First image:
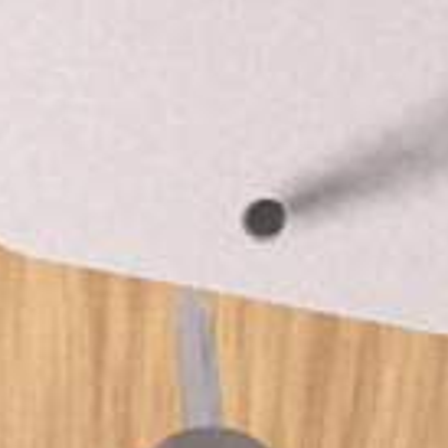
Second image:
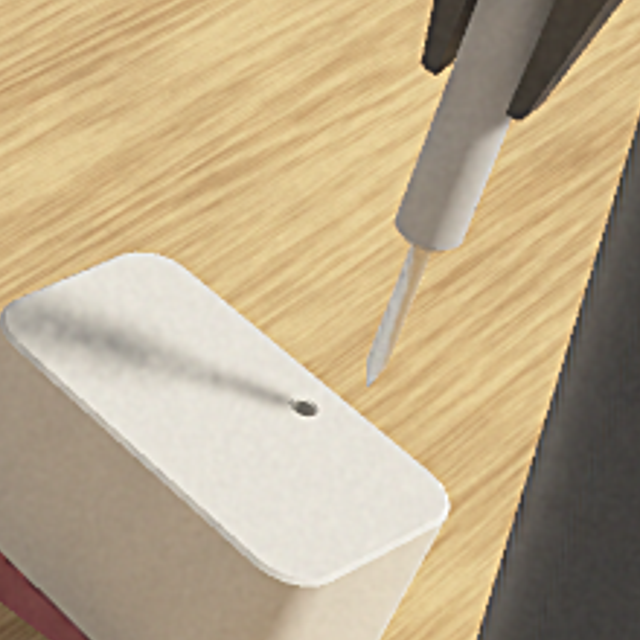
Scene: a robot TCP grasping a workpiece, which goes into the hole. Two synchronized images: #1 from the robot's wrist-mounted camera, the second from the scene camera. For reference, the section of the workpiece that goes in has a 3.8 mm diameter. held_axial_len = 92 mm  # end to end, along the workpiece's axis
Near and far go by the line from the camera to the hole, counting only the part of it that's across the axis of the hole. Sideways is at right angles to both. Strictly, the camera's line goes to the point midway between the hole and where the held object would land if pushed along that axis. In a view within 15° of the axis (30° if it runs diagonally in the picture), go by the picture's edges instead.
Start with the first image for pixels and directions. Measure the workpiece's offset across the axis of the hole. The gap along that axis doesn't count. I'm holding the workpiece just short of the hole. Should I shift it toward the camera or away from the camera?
I should shift it toward the camera.
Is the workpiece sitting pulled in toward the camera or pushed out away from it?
Pushed out away from the camera, 4 mm.
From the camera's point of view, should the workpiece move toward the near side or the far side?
Toward the near side.
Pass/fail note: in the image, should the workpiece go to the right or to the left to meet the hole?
To the right
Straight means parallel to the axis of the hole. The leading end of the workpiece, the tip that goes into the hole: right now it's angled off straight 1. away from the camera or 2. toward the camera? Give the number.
2
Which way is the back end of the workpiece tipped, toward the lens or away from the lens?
Away from the lens
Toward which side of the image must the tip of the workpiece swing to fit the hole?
Right
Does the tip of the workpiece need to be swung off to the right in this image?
Yes.
